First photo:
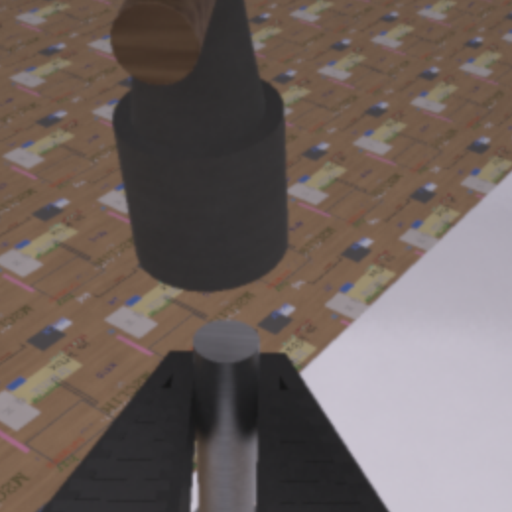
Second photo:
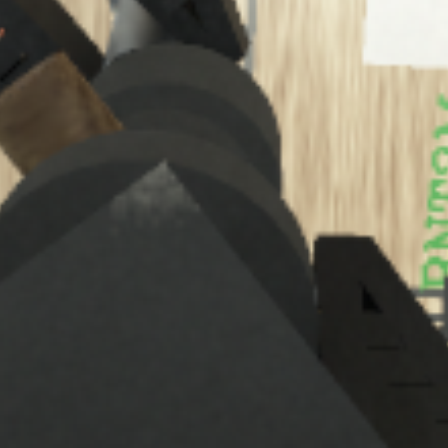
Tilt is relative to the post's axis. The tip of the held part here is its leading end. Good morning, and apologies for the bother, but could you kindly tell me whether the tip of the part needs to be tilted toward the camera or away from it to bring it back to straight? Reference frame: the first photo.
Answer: Toward

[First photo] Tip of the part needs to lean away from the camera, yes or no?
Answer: No

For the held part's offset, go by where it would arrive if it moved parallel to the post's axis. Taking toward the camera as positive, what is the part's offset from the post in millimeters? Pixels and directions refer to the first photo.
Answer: -4 mm

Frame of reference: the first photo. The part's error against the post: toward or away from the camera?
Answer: Away

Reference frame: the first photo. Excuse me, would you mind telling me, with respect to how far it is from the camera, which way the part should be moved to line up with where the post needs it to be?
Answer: Nearer the camera

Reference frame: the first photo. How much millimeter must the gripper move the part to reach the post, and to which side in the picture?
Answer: 2 mm to the right

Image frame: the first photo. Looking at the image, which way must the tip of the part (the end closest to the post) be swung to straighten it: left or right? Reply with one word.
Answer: left

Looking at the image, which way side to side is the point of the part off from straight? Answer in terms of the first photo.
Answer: Right
